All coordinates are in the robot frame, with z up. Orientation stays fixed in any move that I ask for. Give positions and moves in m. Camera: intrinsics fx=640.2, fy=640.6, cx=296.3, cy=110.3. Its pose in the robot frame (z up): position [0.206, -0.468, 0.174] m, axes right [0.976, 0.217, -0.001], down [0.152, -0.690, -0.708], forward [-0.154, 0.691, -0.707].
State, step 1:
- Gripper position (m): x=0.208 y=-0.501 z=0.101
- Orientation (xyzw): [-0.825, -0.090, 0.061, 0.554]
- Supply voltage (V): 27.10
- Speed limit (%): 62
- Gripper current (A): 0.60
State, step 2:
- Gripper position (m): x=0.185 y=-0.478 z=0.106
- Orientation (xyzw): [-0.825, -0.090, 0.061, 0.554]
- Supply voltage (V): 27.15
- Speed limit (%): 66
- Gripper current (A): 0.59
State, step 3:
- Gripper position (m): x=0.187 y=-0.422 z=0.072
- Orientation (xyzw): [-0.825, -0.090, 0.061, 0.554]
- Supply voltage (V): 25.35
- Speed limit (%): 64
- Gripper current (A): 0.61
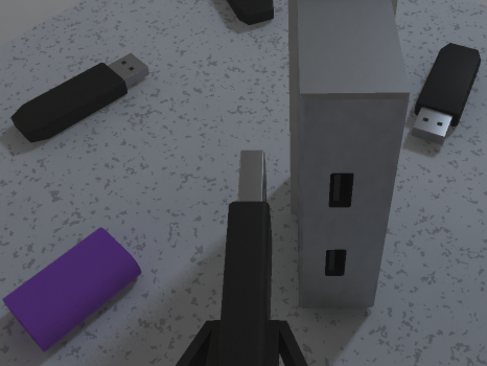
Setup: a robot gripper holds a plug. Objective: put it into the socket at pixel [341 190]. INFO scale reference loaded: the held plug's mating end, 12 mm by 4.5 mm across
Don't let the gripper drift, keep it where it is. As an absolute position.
x=0.187 y=-0.422 z=0.072
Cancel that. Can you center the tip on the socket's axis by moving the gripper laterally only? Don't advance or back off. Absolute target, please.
x=0.205 y=-0.418 z=0.052
